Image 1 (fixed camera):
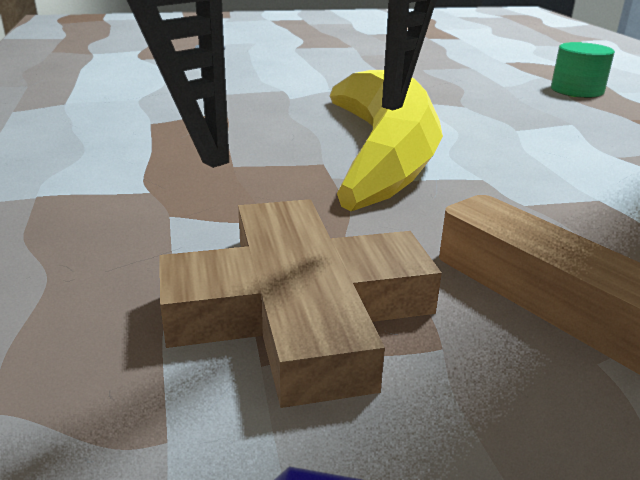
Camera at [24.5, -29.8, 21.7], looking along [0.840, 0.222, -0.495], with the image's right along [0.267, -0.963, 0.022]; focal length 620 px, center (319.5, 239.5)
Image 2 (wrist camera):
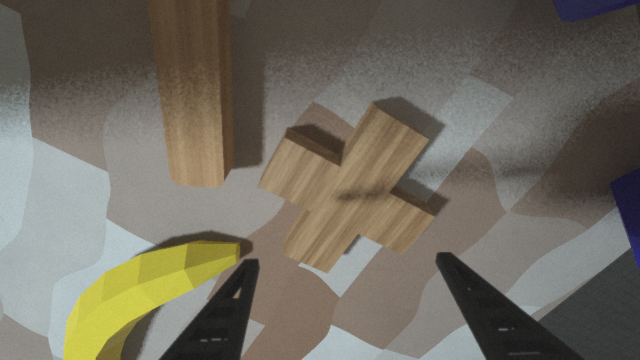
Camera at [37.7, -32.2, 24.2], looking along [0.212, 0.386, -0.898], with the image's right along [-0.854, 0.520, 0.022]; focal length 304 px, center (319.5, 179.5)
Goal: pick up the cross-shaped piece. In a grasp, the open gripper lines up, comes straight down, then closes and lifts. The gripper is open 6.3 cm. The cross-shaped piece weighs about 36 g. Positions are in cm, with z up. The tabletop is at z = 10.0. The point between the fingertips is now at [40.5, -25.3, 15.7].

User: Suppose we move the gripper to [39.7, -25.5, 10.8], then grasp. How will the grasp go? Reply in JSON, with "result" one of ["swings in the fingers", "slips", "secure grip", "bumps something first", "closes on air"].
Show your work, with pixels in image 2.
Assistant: Open fingertips: [285, 185] and [413, 181]
Their height above the table: 0.8 cm
Way in: a finger hits the cross-shaped piece at [283, 188].
Answer: {"result": "bumps something first"}

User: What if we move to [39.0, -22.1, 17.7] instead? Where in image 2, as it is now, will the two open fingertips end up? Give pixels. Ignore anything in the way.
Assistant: [343, 350] and [535, 343]

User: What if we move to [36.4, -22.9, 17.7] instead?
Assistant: [409, 305] and [619, 297]

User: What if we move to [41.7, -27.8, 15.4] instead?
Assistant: [187, 223] and [371, 217]
